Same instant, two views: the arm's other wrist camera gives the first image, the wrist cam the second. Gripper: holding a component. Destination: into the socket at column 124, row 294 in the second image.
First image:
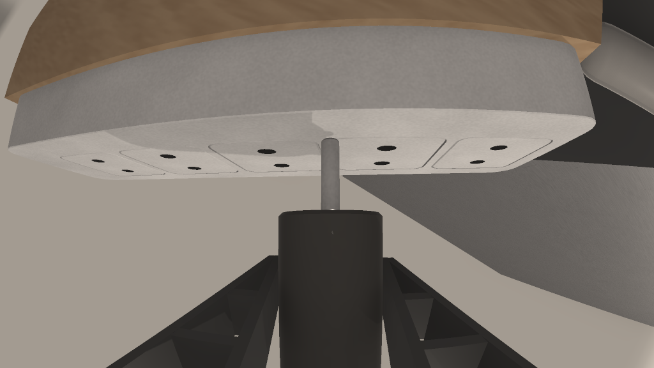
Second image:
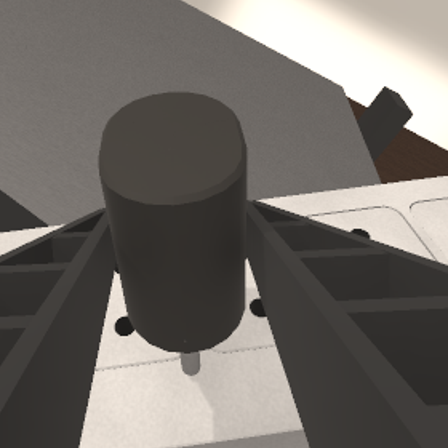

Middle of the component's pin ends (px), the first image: (330, 150)
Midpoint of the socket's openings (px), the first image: (384, 156)
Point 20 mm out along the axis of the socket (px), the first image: (386, 220)
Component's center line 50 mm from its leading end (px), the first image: (330, 333)
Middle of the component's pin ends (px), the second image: (188, 329)
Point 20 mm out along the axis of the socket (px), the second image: (114, 243)
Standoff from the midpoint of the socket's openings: 1 mm
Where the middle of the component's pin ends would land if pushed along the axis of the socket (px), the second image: (188, 332)
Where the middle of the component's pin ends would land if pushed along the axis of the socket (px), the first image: (330, 145)
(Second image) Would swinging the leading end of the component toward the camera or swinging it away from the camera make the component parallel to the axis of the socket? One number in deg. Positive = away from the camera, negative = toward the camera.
0
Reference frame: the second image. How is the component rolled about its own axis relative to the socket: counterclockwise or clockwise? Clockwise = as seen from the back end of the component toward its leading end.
Clockwise
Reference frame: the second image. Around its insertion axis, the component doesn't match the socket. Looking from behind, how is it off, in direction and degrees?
Clockwise by 5°
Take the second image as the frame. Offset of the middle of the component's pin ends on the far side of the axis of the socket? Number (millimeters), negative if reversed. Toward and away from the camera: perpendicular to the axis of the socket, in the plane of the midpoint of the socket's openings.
-14
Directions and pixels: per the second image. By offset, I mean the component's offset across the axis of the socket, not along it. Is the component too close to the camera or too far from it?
Too close
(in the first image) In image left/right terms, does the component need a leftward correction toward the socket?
No
